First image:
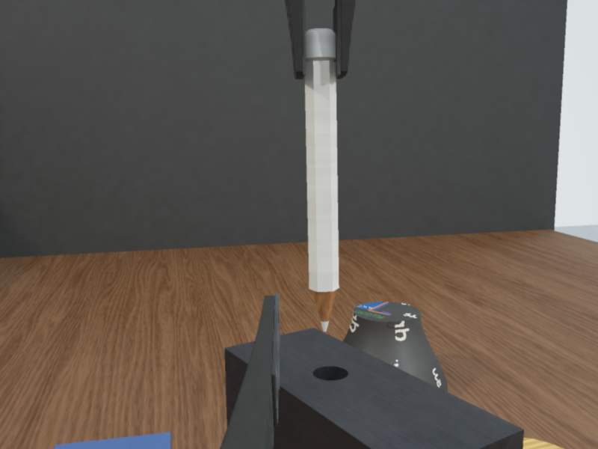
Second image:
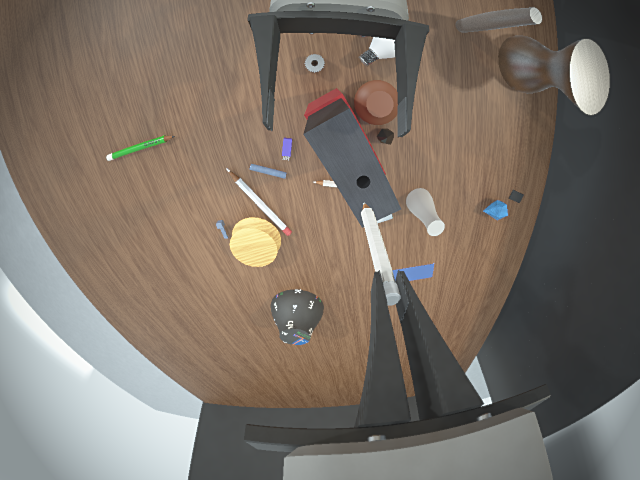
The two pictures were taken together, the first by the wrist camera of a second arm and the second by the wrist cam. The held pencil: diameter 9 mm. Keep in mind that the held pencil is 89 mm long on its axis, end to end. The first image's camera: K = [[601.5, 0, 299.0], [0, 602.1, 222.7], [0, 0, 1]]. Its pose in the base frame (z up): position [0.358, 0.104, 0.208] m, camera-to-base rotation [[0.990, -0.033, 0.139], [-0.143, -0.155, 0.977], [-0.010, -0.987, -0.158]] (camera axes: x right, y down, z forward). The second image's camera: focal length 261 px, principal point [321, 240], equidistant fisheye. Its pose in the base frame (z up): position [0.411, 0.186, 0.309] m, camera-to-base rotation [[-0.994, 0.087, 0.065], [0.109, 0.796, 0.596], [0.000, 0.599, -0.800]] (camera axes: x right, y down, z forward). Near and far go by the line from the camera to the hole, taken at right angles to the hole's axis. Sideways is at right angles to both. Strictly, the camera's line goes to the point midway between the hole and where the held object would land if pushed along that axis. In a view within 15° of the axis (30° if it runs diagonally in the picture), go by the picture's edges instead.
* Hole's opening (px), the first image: [330, 373]
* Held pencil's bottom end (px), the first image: [324, 331]
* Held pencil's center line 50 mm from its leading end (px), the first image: [321, 166]
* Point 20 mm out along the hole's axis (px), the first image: [330, 305]
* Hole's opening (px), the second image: [363, 182]
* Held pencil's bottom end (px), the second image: [364, 203]
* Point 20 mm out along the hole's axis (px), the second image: [367, 194]
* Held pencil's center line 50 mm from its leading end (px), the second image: [377, 247]
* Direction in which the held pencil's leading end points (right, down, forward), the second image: [-0.01, -0.61, 0.79]
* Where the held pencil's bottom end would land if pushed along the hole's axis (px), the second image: [362, 197]
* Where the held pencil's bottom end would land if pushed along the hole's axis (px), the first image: [324, 356]

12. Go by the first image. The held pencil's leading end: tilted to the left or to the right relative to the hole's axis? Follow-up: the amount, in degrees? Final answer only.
Right, 1°

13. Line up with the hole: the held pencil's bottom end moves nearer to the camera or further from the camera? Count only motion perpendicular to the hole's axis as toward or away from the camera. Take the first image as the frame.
Nearer

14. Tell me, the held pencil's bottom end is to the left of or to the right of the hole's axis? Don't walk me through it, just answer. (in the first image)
Left

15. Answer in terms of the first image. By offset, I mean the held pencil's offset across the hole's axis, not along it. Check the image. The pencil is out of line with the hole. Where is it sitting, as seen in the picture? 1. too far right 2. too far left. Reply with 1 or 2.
2

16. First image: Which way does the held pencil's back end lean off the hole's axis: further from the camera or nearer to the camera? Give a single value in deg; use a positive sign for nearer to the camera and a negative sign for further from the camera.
-1

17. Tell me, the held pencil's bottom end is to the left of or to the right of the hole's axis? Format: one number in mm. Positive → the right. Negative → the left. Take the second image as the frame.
-4
